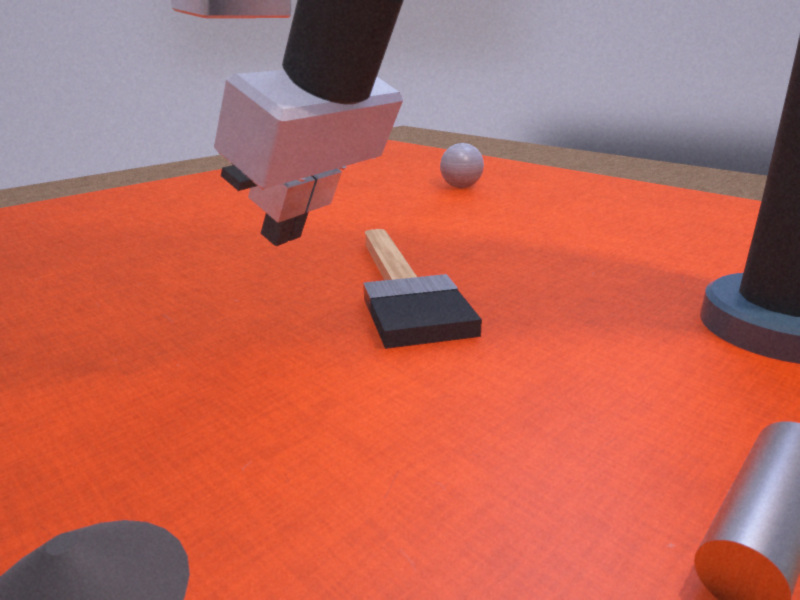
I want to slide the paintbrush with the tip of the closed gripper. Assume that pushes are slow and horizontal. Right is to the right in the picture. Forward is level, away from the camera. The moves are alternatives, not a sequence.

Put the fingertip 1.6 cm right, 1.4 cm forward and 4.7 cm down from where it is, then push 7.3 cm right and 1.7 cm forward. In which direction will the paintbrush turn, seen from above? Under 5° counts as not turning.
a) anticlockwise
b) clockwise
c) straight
c

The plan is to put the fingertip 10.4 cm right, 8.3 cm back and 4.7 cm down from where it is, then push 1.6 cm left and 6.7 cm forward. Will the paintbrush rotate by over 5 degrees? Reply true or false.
false

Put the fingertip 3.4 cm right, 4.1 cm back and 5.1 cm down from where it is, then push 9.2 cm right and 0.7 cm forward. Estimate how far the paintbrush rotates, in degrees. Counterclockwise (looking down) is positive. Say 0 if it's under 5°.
37

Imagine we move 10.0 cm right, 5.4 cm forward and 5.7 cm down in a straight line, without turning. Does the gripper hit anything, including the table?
Yes.

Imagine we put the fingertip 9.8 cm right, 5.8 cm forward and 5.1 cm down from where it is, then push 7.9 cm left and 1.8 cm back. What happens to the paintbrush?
It slides, and turns counterclockwise by about 45° (seen from above).

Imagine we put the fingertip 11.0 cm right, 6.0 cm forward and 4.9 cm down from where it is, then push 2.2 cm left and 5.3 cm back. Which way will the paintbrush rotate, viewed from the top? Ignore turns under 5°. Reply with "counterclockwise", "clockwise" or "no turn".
clockwise

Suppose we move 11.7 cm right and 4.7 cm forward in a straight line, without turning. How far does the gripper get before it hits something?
All the way

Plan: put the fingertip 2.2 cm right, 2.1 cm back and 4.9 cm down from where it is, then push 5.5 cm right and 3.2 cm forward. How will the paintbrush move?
It slides, and turns counterclockwise by about 15° (seen from above).

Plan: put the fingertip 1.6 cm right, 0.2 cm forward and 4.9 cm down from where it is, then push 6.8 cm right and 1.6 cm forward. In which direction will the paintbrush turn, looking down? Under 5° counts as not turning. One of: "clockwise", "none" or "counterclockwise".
counterclockwise

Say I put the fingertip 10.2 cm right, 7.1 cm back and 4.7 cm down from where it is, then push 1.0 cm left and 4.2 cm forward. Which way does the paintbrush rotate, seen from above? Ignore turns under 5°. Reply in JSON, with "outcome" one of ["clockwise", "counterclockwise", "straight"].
{"outcome": "straight"}
